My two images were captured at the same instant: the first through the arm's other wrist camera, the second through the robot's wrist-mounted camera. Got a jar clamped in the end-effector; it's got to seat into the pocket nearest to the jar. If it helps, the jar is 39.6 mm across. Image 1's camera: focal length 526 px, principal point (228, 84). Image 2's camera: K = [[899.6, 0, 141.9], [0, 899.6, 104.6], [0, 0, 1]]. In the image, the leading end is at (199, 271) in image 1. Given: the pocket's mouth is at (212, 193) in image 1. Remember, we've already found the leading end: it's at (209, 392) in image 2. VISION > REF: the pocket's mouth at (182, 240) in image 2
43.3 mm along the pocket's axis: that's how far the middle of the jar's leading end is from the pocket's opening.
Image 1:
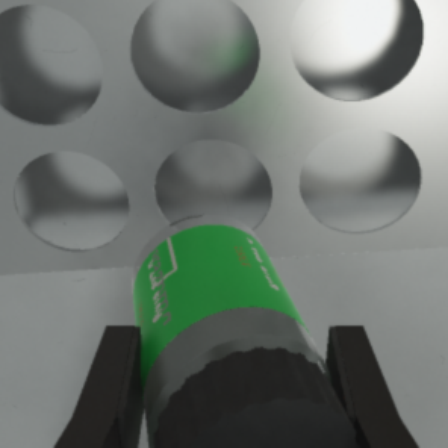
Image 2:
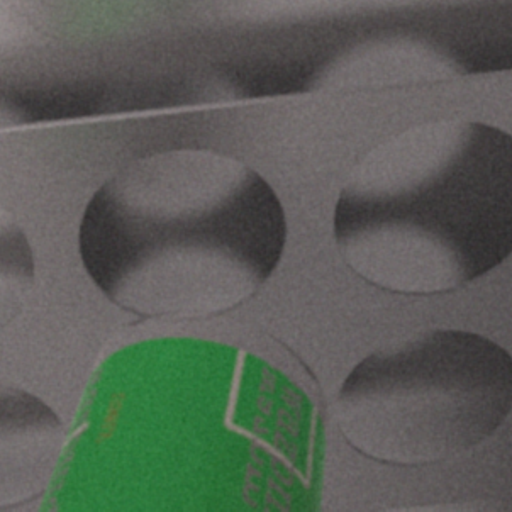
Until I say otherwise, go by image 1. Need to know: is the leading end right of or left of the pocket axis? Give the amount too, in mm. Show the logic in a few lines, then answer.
Leading end at (199, 271), pocket at (212, 193)
Gap along the axis ≈ 43.3 mm
Pushed straight in, it lands at (209, 192)
Its miss has a component of 3.1 px left
Scale that way ≈ 2.69 px/mm
Offset = 3.1 / 2.69 = 1.2 mm
Final answer: 1.2 mm left

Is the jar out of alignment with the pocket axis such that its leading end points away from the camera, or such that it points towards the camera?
Away

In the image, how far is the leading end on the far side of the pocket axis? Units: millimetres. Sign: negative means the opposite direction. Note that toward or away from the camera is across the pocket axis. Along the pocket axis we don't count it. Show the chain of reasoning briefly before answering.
Image 1: leading end at (199, 271), pocket at (212, 193)
Image 2: leading end at (209, 392), pocket at (182, 240)
Let g be the gap along the axis, d the offset away from image 1's camera, and s the offset to the right in image 1
s ≈ -1.1 mm
In image 1 it looks 22.7 mm out along the axis: 0.52 g + 0.85 d = 22.7
In image 2 it looks 25.6 mm out along the axis: 0.58 g - 0.79 d - 0.2 s = 25.6
Solving: g = 43.7 mm, d = 0.0 mm
Final answer: 0.0
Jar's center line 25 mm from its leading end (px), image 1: (217, 330)
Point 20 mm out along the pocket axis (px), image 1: (209, 225)
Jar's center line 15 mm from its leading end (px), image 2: (192, 465)
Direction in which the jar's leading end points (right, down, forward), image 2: [0.24, -0.50, 0.84]
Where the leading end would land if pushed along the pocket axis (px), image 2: (188, 241)
